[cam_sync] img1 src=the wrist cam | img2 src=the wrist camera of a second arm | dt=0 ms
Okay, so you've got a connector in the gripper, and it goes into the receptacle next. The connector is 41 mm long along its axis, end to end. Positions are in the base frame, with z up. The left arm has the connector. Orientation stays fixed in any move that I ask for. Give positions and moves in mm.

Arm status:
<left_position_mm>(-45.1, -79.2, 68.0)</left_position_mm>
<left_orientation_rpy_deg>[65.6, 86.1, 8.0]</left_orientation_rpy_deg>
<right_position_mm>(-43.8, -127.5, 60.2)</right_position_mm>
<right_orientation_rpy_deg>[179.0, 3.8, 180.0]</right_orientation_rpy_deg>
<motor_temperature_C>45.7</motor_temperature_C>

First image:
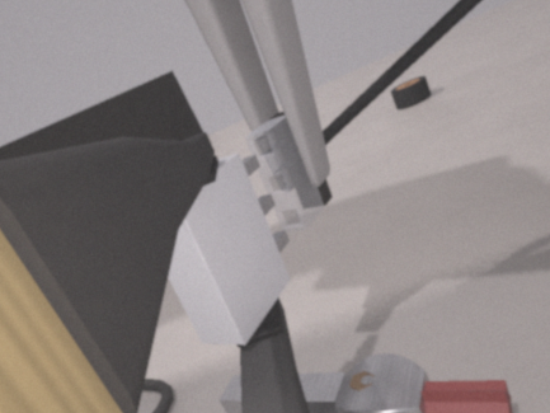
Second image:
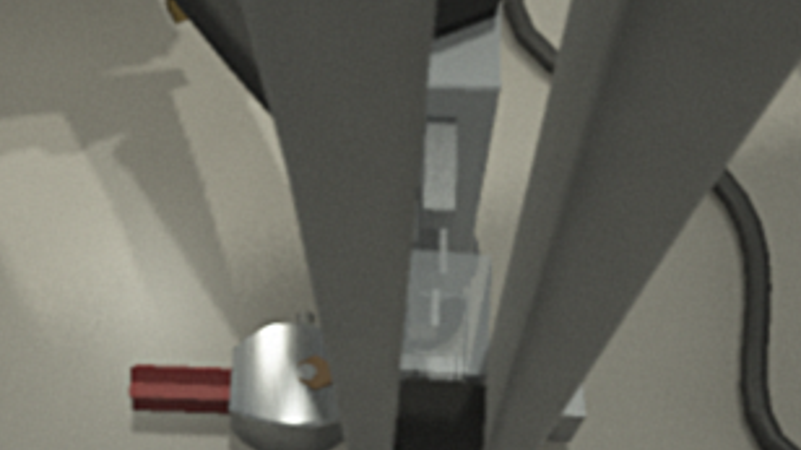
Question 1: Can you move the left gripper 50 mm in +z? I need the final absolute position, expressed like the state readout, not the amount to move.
(-45.1, -79.2, 118.0)
